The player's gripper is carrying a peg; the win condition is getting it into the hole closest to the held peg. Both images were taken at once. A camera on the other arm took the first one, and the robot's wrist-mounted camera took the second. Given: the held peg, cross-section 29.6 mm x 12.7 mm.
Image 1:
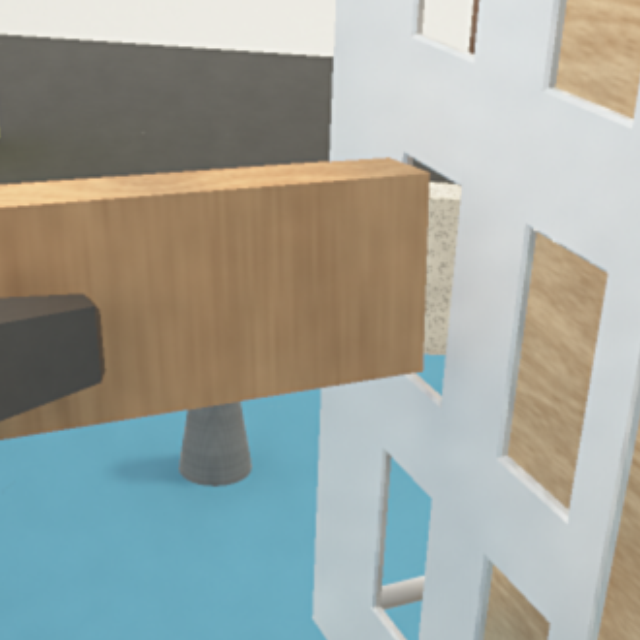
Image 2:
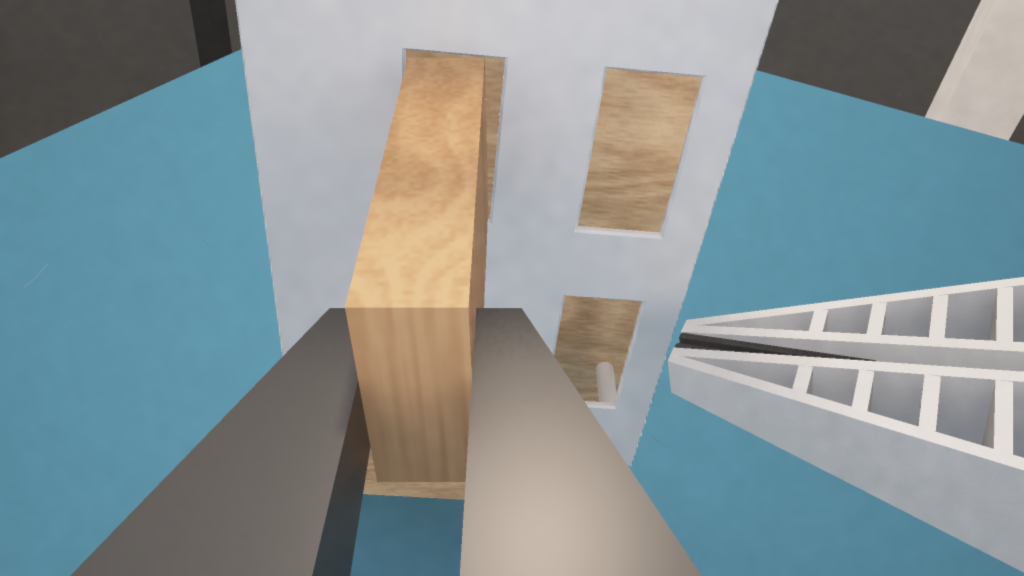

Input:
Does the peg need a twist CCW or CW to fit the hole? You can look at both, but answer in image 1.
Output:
It needs a 5° twist CW.

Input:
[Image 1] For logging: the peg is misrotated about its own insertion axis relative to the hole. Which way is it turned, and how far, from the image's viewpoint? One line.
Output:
counterclockwise 5 degrees

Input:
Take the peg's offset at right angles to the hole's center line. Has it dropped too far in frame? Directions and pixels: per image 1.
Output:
No

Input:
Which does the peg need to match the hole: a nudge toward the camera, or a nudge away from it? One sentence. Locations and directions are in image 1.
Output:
It needs a nudge away from the camera.

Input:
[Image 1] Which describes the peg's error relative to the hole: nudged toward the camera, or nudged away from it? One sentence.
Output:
It's nudged toward the camera.
